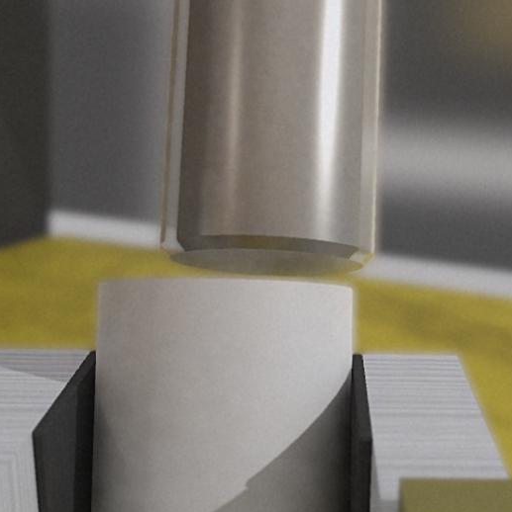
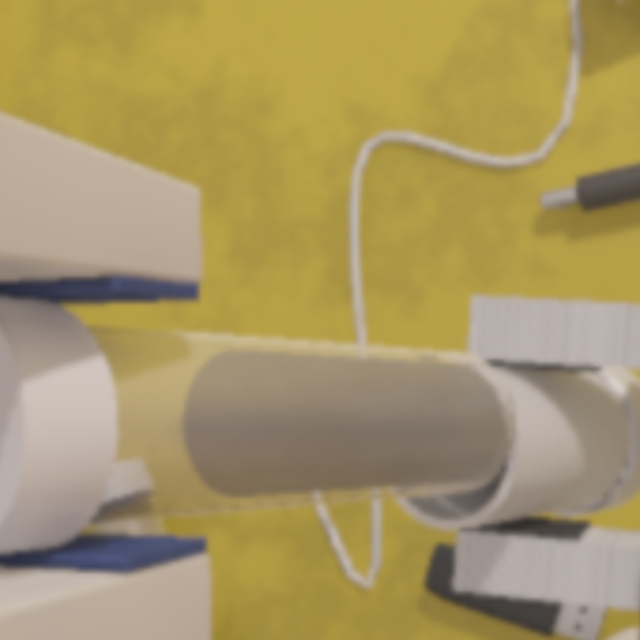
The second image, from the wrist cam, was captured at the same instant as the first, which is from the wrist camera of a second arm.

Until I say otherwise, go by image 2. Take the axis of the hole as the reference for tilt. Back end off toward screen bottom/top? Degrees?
Toward screen top, 1.6°
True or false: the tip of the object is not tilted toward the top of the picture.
True
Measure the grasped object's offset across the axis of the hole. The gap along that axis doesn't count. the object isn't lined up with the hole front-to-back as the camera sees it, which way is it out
forward, toward the camera
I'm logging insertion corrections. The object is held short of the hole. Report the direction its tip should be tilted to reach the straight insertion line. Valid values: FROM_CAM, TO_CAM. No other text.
FROM_CAM
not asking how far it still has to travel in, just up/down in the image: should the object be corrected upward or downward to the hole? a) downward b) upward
a
